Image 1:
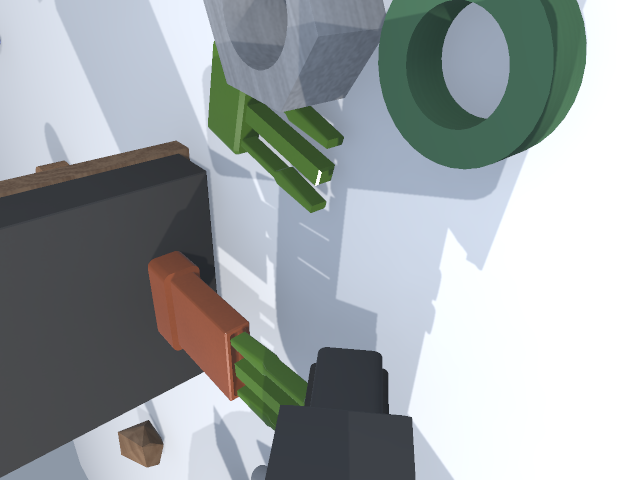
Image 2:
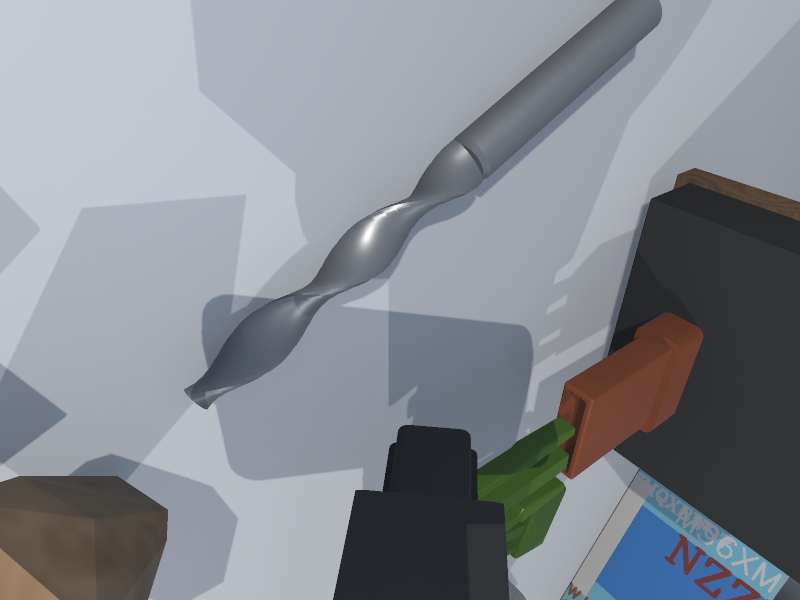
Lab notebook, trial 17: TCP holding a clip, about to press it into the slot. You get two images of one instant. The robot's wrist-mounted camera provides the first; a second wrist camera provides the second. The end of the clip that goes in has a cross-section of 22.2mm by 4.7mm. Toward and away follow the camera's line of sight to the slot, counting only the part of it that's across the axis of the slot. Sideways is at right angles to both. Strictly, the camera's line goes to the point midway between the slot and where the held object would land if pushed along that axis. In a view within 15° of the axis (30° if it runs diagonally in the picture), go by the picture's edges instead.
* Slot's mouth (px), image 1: (240, 363)
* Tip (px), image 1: (241, 364)
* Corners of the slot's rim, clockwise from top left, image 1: (229, 335), (246, 327), (249, 388), (234, 397)
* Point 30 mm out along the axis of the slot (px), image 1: (310, 434)
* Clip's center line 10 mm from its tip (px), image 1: (264, 385)
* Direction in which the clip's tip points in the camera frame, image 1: [-0.67, -0.36, 0.65]
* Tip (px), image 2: (561, 454)
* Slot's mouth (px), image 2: (567, 433)
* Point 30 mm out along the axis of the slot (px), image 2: (470, 499)
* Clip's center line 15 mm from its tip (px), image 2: (513, 487)
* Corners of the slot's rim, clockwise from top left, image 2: (567, 389), (586, 402), (567, 474), (550, 460)
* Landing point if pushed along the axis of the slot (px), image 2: (570, 447)
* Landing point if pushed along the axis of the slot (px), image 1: (234, 357)

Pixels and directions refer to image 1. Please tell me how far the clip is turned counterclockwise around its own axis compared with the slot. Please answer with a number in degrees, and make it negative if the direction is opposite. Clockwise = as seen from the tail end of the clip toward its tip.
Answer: 1

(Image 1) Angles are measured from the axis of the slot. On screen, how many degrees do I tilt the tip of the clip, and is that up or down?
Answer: 2°, up

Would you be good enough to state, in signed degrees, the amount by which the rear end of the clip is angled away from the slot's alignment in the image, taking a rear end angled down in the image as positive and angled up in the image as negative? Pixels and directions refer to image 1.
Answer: -2°

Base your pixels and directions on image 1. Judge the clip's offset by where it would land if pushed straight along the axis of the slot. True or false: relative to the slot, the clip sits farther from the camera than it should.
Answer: False

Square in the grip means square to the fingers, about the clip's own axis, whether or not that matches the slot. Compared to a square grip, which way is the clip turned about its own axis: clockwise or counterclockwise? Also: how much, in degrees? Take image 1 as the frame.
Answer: 0°

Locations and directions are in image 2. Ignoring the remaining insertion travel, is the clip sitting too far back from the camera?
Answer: Yes.
